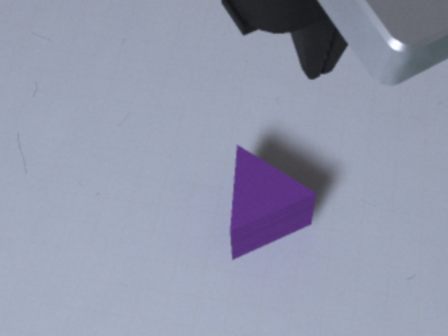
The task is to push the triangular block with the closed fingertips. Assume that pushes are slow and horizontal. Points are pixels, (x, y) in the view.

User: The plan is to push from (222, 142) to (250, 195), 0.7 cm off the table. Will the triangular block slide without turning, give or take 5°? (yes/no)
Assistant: yes

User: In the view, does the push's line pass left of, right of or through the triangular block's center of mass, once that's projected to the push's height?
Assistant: Through it

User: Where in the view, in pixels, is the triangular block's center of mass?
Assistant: (260, 204)

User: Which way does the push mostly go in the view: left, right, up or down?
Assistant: down
